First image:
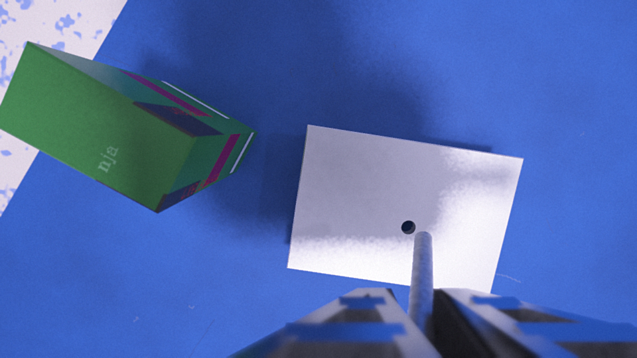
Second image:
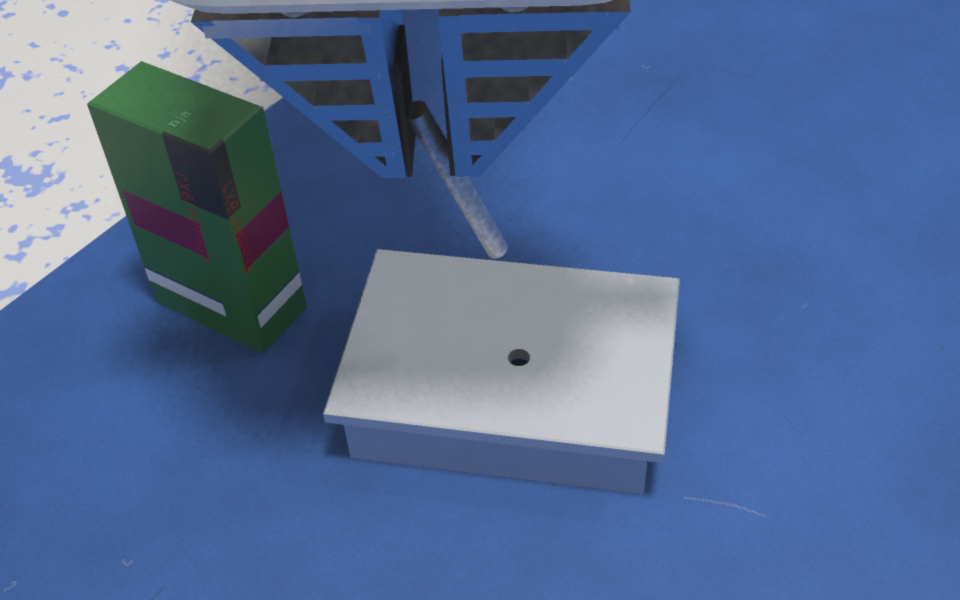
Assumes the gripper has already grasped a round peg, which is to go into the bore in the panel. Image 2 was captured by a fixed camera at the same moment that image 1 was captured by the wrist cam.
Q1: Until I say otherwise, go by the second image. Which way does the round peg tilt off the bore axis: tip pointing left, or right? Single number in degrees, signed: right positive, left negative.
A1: 18
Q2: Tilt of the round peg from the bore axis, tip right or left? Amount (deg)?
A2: Right, 18°
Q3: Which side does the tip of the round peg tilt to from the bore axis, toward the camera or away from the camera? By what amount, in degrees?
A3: Away, 8°
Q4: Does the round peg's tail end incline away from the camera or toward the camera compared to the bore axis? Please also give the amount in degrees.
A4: Toward, 8°
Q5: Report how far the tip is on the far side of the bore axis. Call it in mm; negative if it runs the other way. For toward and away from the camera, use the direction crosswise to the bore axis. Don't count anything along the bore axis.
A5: 6
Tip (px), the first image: (423, 239)
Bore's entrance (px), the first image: (408, 227)
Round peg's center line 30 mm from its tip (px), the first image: (421, 311)
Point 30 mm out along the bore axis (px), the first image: (438, 260)
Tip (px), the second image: (497, 249)
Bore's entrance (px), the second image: (518, 357)
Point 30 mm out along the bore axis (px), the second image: (516, 267)
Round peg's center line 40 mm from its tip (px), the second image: (427, 131)
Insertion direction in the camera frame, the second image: [0.04, 0.68, 0.73]
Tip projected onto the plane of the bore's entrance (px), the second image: (501, 338)
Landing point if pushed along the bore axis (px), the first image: (397, 211)
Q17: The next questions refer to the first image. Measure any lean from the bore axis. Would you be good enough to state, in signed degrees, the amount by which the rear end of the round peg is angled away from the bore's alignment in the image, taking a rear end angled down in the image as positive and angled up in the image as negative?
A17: +8°
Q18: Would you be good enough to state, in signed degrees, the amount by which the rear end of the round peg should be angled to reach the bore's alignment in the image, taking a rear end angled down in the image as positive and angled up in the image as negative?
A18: -8°
